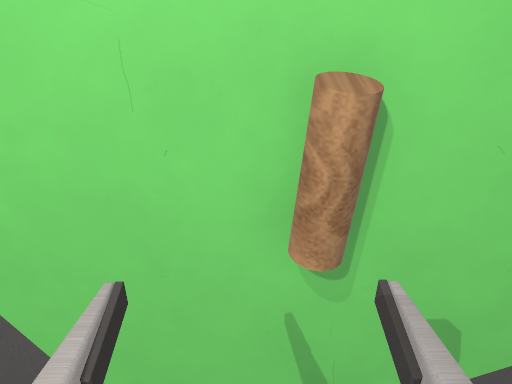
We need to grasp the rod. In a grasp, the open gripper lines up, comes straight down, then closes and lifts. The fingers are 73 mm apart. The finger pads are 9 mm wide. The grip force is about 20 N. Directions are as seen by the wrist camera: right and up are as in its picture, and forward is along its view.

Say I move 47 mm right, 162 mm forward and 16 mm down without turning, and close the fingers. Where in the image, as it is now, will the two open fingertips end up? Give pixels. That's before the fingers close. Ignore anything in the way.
(269, 261) and (382, 260)

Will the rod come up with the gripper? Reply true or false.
false

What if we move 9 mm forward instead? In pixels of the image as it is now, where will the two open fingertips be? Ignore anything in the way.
(134, 285) and (368, 284)

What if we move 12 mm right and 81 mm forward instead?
(200, 253) and (355, 252)

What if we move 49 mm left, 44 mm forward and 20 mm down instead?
(32, 318) and (221, 316)

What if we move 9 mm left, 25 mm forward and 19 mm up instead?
(121, 220) and (331, 219)
